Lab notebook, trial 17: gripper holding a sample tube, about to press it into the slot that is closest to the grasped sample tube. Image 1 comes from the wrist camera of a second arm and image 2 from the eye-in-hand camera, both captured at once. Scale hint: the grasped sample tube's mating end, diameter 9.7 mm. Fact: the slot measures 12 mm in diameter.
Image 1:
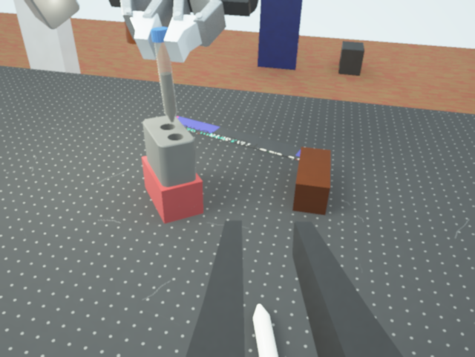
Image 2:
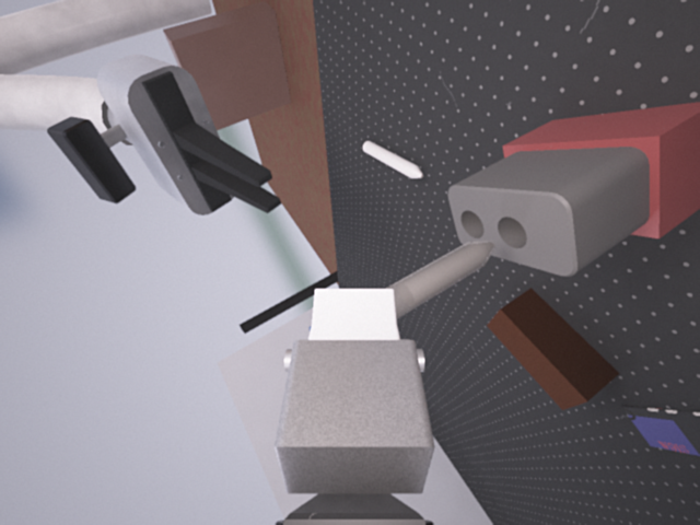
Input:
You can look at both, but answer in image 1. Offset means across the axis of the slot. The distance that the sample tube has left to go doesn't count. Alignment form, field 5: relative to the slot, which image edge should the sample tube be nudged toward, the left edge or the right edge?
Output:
Left edge
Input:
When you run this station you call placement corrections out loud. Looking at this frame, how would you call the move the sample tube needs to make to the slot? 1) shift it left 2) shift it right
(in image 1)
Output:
1
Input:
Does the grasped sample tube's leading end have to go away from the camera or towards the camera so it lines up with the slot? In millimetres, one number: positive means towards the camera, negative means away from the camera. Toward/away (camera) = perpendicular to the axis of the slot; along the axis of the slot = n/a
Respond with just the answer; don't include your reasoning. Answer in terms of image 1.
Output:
-3.2
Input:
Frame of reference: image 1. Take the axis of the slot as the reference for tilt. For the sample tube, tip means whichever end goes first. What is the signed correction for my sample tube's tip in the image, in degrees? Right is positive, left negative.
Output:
-4°
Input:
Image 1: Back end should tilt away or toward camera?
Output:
toward
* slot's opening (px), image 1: x=167, y=126
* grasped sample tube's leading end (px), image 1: x=172, y=122
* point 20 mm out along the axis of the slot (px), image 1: x=165, y=102
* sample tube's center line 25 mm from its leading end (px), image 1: x=168, y=91
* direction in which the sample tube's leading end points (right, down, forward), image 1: [0.04, 0.85, 0.53]
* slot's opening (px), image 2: x=511, y=232
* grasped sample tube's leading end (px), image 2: x=493, y=243
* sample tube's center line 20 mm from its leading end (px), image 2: x=450, y=269
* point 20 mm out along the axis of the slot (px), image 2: x=467, y=260
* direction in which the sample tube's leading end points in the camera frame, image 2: [0.84, -0.43, 0.34]
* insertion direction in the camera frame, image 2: [0.84, -0.46, 0.28]
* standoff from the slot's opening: 4.9 mm
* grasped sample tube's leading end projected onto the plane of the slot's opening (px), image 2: x=503, y=237
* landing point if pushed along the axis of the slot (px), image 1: x=172, y=128
